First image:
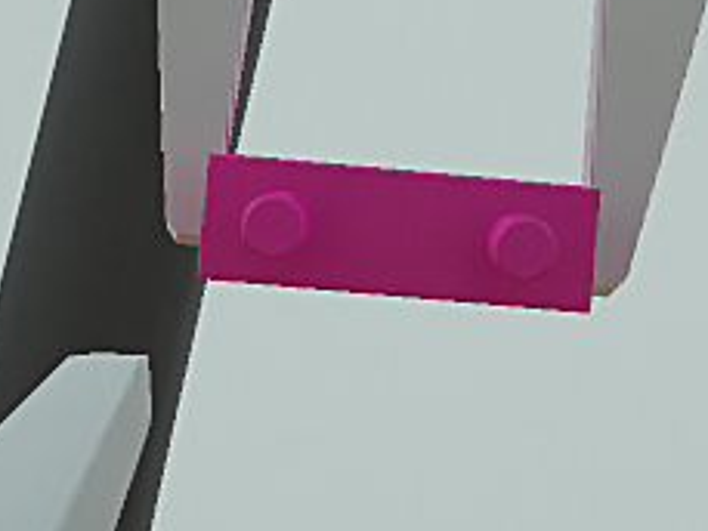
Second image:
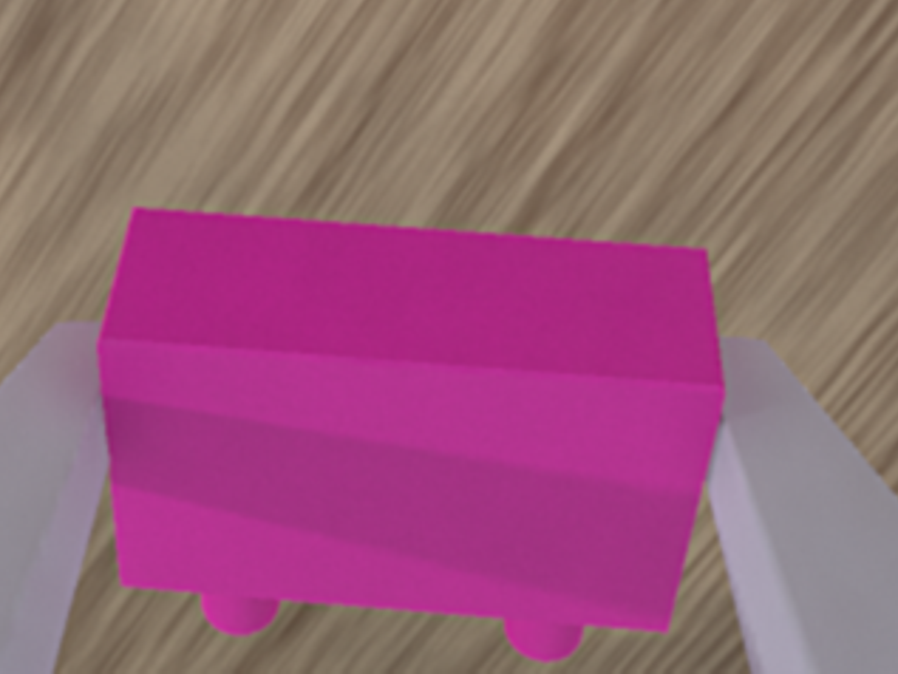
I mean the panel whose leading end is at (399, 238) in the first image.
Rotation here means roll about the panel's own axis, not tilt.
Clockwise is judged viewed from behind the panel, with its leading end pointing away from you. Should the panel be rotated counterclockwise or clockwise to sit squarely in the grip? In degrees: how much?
Counterclockwise, 2°
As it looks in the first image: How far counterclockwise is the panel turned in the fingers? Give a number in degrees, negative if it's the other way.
2
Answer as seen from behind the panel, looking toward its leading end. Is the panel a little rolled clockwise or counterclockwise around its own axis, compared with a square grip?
Clockwise
